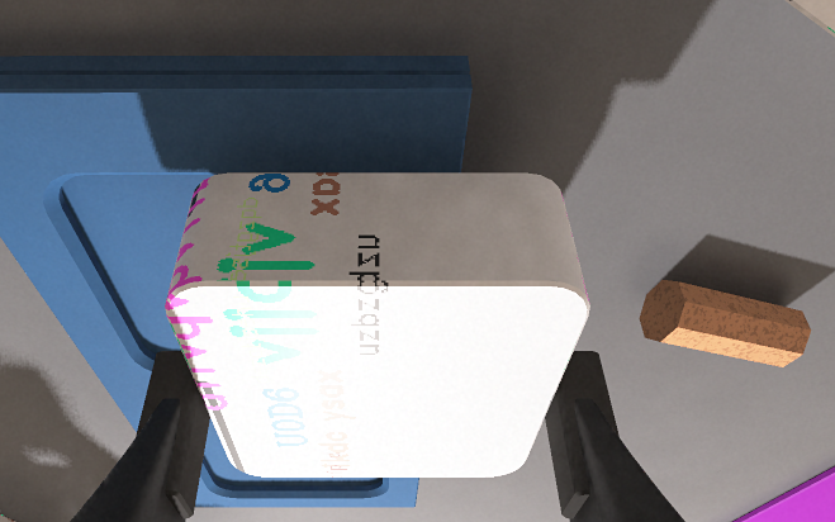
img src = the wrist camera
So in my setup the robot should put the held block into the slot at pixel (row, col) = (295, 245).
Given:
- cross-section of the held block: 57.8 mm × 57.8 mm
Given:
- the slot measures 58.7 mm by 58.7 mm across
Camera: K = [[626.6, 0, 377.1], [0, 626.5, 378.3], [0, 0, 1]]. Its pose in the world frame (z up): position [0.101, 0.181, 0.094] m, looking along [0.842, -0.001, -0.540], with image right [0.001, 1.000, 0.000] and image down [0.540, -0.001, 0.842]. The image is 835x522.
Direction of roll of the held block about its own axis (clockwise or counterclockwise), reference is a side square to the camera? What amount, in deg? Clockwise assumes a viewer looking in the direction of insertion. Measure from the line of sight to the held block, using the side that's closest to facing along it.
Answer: 0.0 deg

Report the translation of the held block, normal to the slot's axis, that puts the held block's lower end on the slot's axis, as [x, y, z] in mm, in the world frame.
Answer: [10.4, -27.6, 0.0]

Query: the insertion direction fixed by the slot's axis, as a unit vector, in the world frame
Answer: [0.00, 0.00, -1.00]

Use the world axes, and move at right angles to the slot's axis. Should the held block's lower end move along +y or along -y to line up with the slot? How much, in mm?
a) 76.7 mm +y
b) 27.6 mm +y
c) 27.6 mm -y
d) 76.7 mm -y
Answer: c

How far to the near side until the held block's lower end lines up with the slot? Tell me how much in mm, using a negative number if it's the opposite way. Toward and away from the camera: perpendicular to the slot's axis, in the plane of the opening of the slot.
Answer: -14.3

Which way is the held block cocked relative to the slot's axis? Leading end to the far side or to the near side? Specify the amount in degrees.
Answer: Far side, 1.4 deg

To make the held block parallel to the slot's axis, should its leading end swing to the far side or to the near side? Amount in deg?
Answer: Near side, 1.4 deg

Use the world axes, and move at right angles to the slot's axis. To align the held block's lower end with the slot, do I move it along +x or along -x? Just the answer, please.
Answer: +x

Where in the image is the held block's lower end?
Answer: [377, 301]

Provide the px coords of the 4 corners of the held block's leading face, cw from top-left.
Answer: [181, 170], [573, 170], [506, 386], [248, 386]

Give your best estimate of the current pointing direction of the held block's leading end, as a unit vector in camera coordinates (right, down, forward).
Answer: [0.00, -0.83, 0.56]

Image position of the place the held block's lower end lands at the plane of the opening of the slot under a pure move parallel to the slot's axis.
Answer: [377, 260]
